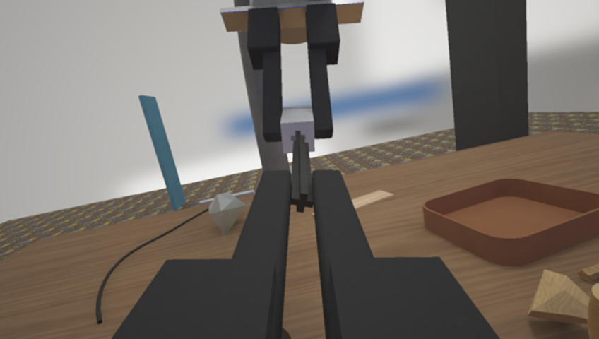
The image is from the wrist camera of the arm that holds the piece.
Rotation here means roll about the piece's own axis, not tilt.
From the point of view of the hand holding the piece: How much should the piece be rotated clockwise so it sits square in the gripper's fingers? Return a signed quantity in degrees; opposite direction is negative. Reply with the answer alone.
-12
